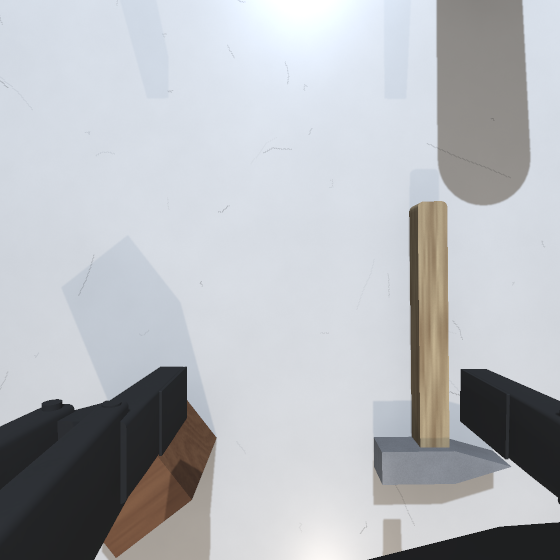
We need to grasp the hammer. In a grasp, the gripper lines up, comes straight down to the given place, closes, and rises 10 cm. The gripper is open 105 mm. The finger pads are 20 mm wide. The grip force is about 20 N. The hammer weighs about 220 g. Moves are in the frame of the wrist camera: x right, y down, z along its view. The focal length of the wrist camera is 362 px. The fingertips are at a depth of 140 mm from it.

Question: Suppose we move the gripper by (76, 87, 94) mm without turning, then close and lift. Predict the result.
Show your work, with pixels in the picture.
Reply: Open fingertips: (342, 482) and (505, 484)
Their height above the table: 7 mm
Way in: clear.
The fingers overlap it by 13 mm from their tips.
They meet a corner or a slope.
That's too steep for friction to hold.
Answer: It slips out as the fingers close.
